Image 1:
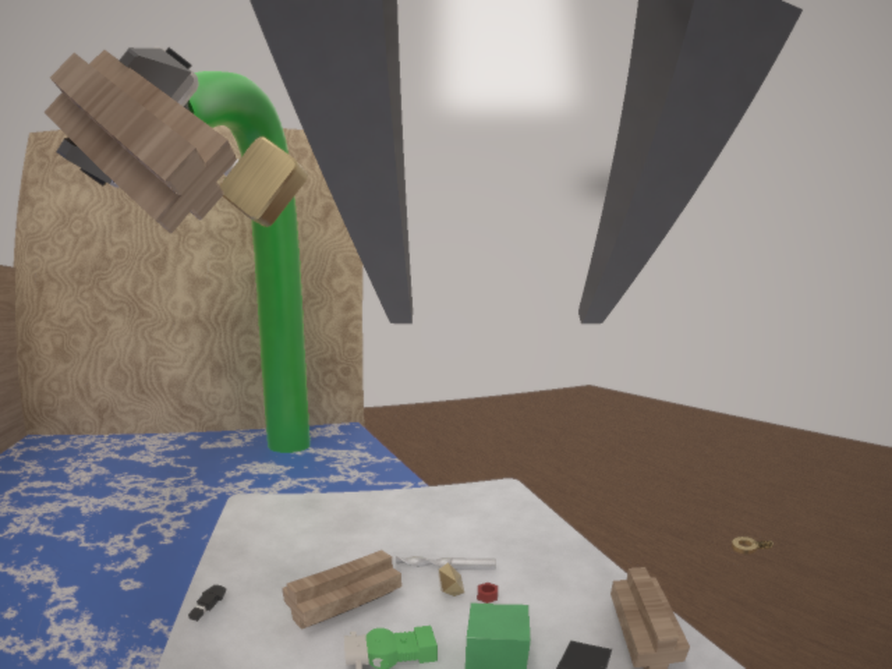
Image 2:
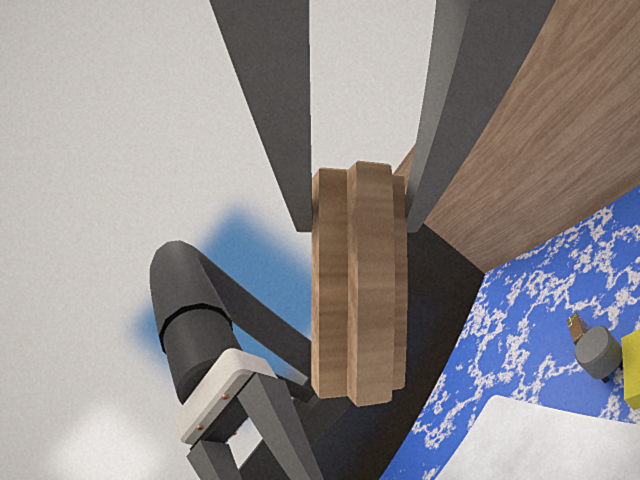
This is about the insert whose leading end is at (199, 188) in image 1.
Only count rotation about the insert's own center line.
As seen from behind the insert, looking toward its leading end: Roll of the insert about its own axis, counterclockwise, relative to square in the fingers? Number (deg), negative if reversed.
12.8
